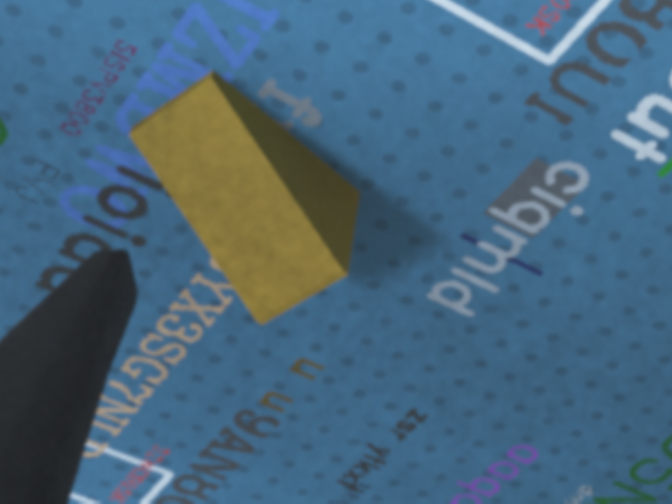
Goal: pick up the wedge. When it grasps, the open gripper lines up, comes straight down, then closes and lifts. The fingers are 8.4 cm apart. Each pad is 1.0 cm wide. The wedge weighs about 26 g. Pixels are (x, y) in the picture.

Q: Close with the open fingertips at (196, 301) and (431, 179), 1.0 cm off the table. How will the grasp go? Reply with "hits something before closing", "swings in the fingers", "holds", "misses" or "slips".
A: holds
